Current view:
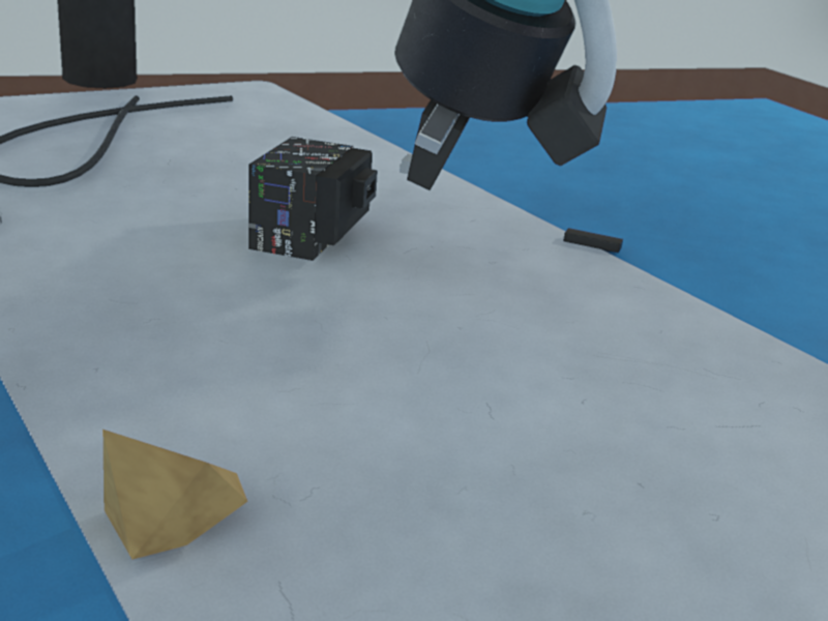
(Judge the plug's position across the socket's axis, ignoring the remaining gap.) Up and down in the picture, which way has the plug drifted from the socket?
Up
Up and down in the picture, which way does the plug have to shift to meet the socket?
Down
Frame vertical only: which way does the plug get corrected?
Toward the bottom
